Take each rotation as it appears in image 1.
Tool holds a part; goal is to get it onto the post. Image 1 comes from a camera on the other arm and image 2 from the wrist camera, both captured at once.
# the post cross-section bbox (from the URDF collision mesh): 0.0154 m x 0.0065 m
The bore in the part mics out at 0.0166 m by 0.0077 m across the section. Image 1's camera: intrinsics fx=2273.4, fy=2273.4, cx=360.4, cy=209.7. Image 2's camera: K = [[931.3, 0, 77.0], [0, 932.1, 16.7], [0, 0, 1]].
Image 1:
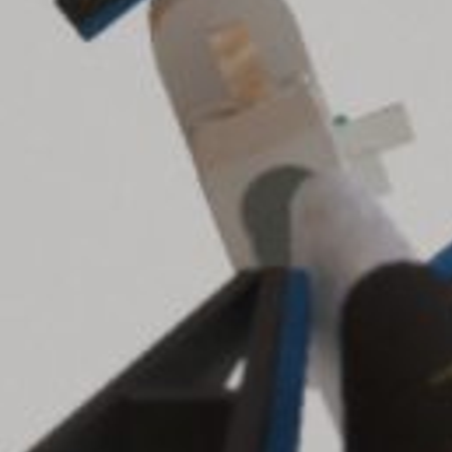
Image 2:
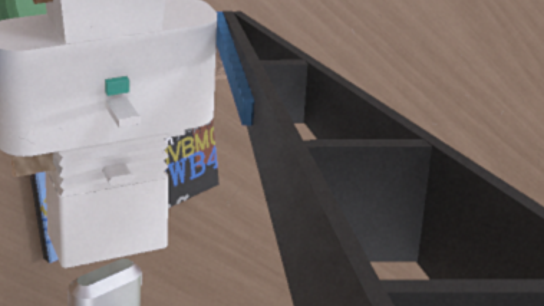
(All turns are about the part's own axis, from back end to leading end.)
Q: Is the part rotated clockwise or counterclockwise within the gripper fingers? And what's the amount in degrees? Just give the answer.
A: clockwise, 17°
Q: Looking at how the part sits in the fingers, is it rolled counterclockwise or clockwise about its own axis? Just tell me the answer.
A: clockwise
